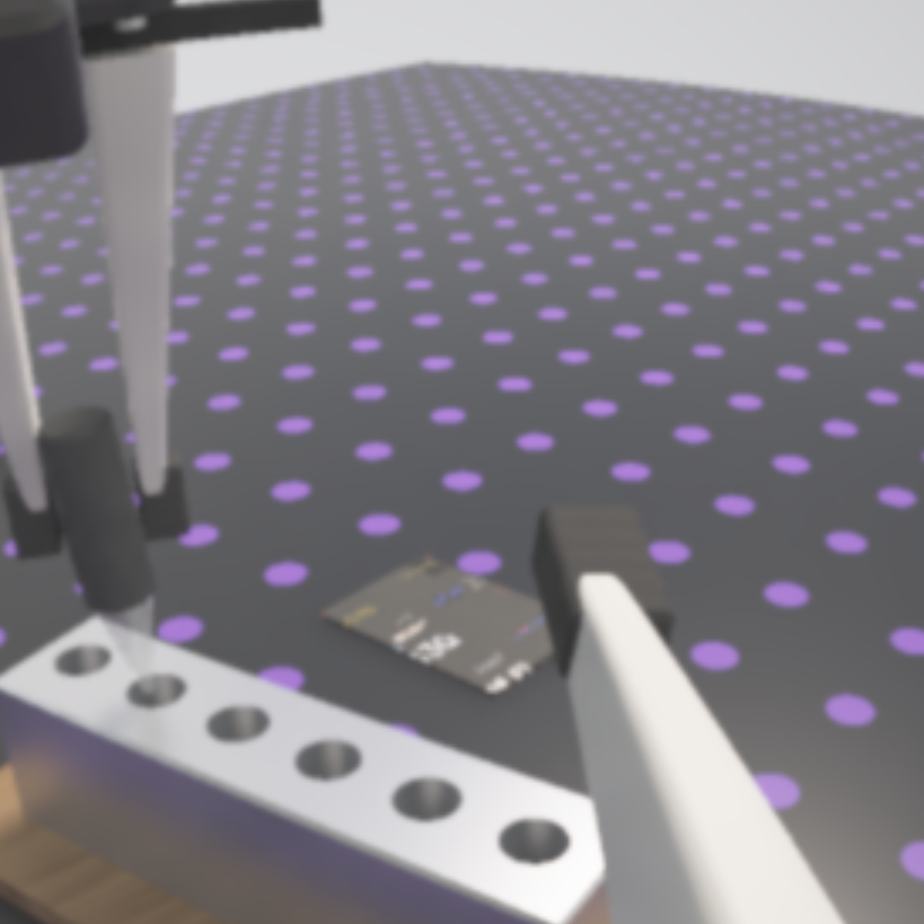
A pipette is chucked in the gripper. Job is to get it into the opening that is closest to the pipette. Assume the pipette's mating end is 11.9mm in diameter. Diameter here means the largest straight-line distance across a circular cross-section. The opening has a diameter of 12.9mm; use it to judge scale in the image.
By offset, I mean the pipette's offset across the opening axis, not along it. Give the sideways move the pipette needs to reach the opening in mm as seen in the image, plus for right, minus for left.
+1.4 mm
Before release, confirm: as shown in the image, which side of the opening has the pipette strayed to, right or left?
Left
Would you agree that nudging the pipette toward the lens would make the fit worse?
Yes
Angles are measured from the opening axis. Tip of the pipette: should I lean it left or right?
Left.
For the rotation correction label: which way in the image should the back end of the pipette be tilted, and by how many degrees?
Right, 6°
